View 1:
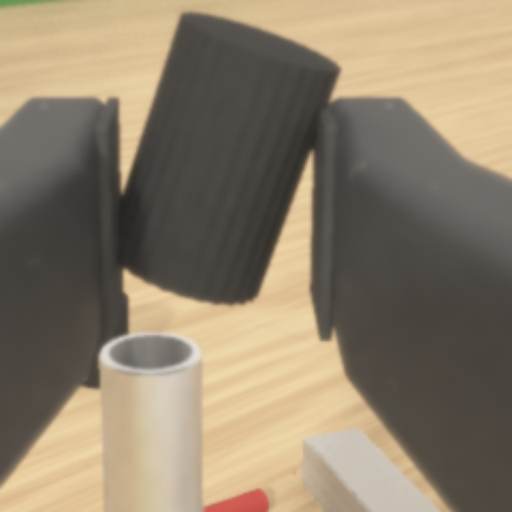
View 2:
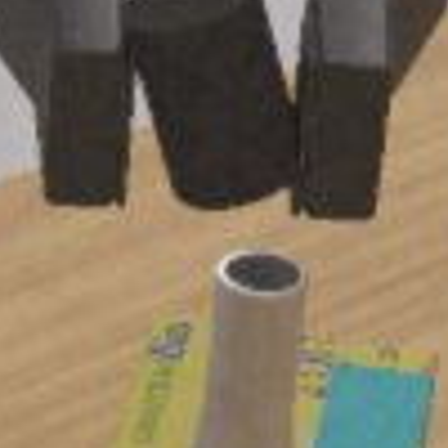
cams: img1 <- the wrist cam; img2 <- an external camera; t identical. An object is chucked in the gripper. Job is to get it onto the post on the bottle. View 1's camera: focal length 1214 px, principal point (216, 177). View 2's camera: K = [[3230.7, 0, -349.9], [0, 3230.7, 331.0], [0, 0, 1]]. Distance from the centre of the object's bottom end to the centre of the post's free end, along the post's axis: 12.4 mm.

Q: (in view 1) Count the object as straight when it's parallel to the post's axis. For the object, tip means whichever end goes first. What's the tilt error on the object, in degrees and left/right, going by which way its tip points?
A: 18.4° left
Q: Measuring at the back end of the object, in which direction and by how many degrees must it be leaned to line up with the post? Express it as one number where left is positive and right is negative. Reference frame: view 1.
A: +18.4°
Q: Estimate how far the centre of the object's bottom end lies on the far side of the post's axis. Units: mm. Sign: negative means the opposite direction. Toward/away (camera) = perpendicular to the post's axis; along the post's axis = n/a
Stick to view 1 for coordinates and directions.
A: -4.7
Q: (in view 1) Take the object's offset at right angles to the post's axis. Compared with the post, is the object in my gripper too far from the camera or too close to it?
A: It's too close to the camera.
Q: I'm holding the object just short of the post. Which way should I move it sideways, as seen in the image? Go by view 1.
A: Left.
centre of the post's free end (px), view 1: (150, 351)
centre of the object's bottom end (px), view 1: (182, 267)
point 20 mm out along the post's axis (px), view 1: (148, 191)
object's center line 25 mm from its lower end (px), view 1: (254, 60)
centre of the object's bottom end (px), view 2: (238, 173)
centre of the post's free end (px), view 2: (262, 272)
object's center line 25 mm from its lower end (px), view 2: (193, 11)
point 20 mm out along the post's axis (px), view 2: (276, 141)
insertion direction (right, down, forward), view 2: [0.01, 0.85, 0.53]
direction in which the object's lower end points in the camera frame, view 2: [0.32, 0.82, 0.47]
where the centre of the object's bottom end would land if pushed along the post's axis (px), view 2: (230, 253)
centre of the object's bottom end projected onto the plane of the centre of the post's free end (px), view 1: (183, 367)
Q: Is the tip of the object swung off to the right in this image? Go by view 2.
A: Yes.
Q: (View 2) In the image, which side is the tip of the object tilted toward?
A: Right
